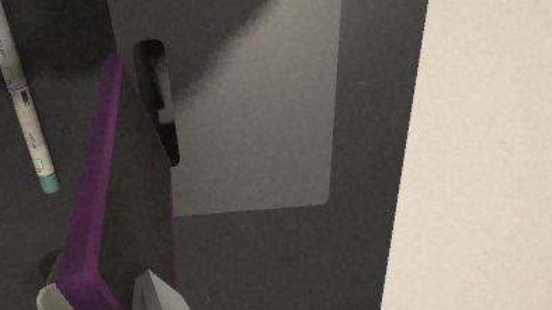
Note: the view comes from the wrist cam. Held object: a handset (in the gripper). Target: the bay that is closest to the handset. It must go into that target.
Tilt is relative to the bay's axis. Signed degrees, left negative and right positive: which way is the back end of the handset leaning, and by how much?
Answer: +5.4°

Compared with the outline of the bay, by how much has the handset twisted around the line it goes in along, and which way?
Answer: Anticlockwise, 15.2°.

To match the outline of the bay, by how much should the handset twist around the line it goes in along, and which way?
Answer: Clockwise, 15.2°.

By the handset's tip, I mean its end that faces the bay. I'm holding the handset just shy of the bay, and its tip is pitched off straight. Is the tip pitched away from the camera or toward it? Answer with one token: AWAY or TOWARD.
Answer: AWAY

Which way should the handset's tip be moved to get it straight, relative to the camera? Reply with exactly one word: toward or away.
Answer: toward

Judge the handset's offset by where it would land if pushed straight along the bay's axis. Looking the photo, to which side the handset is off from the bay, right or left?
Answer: Left

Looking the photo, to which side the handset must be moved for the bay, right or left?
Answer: Right
